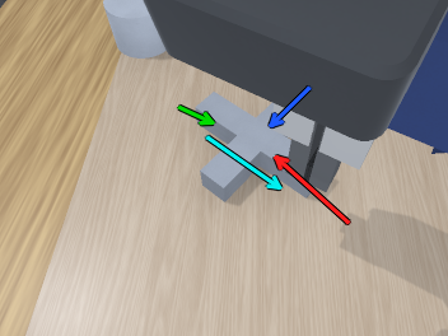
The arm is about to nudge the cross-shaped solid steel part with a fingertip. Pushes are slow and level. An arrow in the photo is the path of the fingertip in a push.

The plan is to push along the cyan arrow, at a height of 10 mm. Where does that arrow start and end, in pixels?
From (207, 137) to (279, 187)

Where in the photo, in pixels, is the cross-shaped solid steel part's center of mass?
(257, 142)

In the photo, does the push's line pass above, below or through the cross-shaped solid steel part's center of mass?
Below it

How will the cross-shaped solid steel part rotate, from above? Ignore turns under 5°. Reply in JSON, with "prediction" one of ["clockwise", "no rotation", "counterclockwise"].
{"prediction": "counterclockwise"}
